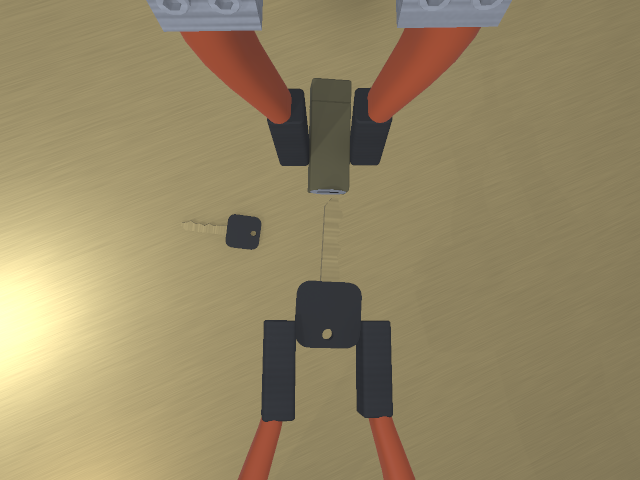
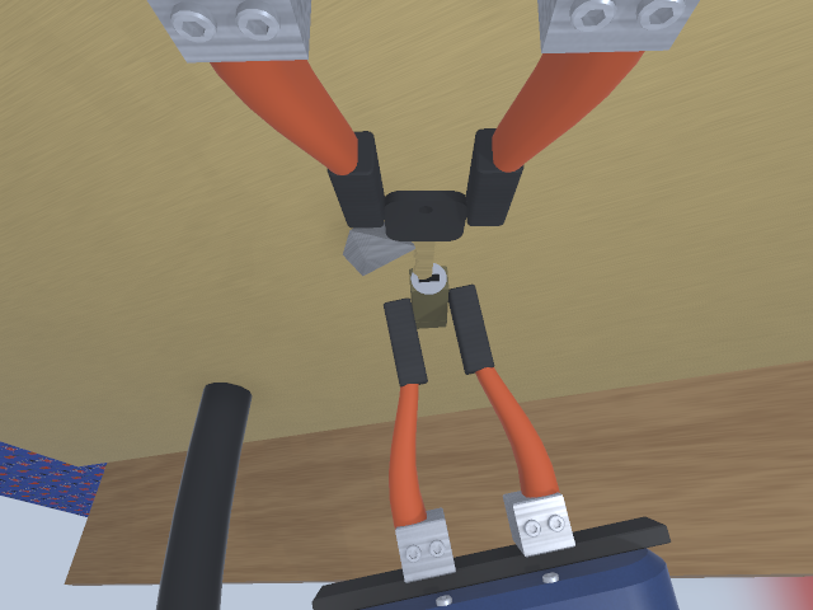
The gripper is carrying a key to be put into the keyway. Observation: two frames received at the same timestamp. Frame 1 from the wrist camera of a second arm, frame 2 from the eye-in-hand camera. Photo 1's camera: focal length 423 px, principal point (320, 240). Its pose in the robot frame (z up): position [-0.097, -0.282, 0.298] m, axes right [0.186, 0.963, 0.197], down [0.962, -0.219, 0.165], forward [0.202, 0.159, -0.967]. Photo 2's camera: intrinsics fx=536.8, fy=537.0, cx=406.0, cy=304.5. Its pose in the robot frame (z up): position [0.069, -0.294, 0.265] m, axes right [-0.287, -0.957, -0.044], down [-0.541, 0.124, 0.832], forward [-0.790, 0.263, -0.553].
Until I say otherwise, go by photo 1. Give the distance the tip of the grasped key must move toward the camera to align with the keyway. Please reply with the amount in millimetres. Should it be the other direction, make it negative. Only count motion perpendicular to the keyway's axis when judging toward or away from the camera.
0.1
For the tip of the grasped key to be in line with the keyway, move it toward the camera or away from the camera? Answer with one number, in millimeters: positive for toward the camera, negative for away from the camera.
0.1
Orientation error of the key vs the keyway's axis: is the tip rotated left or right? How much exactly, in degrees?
right, 1.9°
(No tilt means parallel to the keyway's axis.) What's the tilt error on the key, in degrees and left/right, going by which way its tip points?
1.9° right
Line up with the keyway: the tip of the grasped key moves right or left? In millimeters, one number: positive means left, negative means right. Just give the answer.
2.5
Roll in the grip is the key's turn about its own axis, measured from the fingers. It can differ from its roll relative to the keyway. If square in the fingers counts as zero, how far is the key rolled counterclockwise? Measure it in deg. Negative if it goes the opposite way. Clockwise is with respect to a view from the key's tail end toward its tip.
-0.1
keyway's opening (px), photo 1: (327, 192)
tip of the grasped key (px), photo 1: (334, 198)
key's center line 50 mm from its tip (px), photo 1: (326, 338)
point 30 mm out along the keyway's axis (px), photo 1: (326, 275)
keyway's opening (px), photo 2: (428, 278)
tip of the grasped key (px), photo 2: (422, 276)
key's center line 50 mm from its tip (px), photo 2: (425, 201)
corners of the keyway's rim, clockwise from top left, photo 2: (418, 275), (439, 273), (439, 281), (418, 282)
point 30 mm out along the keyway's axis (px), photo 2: (428, 236)
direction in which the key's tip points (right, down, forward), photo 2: [0.01, 0.36, 0.93]
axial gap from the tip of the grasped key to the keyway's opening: 2.2 mm
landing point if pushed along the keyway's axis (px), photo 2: (422, 279)
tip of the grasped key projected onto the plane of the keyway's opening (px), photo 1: (334, 192)
